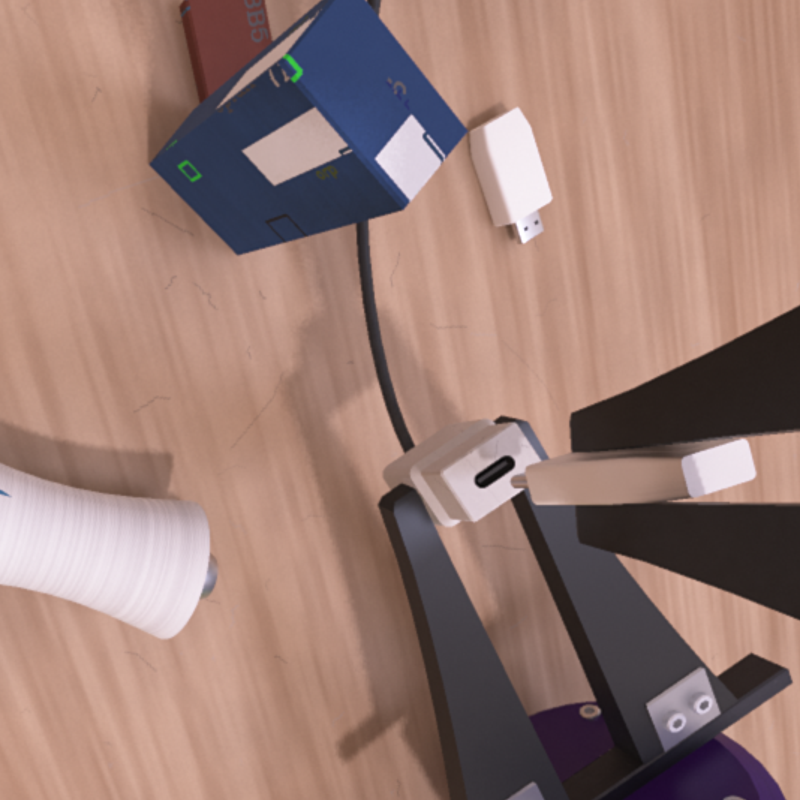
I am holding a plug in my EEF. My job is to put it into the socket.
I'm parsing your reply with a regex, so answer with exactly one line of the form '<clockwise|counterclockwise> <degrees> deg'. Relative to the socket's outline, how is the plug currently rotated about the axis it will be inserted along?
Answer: clockwise 19 deg

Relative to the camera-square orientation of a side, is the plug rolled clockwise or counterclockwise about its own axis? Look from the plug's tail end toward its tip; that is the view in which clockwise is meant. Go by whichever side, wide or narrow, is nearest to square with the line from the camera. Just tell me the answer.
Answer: Counterclockwise

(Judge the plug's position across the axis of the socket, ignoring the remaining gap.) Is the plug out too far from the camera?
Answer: Yes

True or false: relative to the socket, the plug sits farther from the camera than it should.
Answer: True

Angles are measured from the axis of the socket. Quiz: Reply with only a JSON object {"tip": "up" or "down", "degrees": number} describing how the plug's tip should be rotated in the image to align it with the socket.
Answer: {"tip": "up", "degrees": 2}

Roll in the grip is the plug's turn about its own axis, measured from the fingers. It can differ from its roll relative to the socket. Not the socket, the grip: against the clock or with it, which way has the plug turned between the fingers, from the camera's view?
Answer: against

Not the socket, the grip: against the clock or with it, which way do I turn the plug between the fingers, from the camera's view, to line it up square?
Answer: with

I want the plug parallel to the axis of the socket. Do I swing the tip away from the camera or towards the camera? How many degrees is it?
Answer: 9° away

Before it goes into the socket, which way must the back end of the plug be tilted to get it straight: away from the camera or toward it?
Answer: The back end must be tilted 9° toward the camera.

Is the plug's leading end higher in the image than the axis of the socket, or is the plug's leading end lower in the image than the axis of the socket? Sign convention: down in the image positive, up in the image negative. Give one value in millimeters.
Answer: 1
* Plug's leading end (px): [528, 477]
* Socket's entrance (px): [494, 471]
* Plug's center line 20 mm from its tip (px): [628, 472]
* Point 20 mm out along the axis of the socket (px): [566, 470]
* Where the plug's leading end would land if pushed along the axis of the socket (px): [506, 478]
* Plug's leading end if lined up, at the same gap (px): [515, 471]
